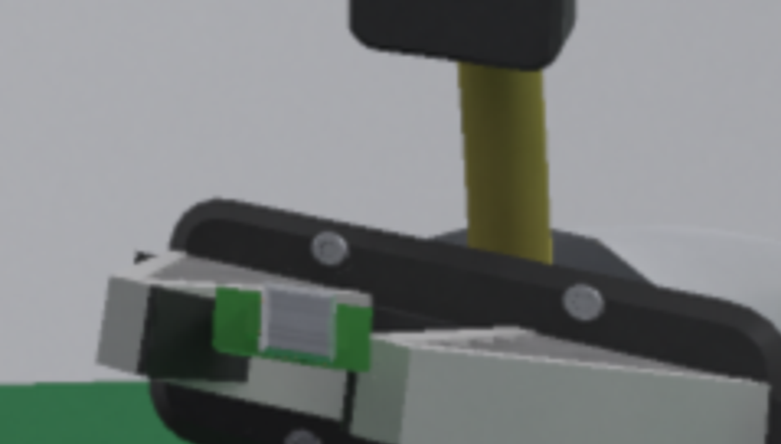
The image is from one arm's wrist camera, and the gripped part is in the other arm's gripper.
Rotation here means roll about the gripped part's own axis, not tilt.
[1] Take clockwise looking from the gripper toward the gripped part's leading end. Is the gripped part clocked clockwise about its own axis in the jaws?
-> yes
